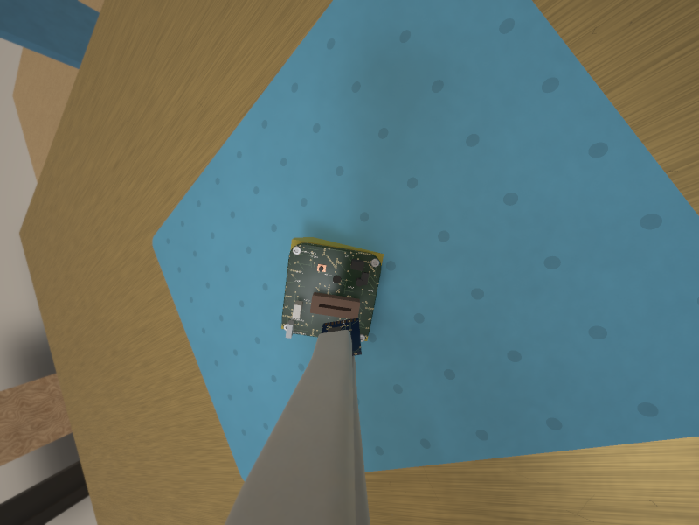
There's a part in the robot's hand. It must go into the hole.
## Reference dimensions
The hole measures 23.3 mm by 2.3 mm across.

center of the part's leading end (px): (341, 321)
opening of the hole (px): (335, 307)
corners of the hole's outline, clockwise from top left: (319, 303), (351, 308), (350, 311), (318, 306)
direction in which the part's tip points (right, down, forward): [0.00, -0.24, 0.97]
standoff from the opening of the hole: 22.0 mm
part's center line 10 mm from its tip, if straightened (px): (340, 328)
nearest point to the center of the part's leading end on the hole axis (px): (333, 320)
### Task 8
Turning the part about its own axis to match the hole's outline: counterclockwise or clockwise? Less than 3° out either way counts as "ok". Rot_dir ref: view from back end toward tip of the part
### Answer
clockwise
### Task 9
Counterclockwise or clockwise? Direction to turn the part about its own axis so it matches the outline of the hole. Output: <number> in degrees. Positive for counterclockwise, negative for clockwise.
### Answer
-19
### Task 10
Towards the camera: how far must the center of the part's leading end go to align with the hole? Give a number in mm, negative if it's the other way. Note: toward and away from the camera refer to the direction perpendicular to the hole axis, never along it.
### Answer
0.0
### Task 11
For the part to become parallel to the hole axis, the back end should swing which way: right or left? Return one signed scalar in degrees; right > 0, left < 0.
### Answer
0
